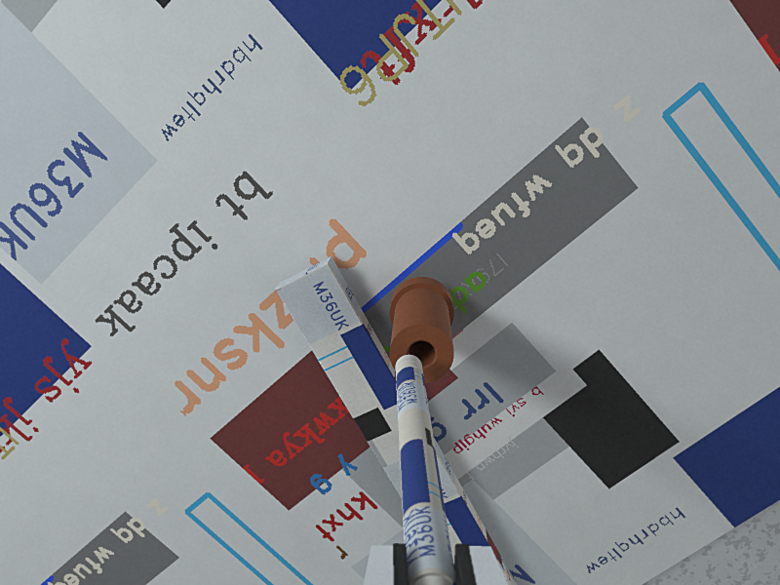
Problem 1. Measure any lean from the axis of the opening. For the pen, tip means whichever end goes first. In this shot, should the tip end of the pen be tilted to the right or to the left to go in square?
It should be tilted to the right.
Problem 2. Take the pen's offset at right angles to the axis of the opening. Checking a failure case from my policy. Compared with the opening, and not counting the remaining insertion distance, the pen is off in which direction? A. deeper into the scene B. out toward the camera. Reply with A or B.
A
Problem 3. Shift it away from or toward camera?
Toward
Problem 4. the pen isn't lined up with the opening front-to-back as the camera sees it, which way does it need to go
forward, toward the camera
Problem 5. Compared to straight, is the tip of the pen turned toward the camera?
No
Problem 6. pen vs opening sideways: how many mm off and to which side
4.1 mm, left
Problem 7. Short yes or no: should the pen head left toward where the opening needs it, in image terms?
No
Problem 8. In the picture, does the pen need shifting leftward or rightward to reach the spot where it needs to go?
It needs shifting rightward.
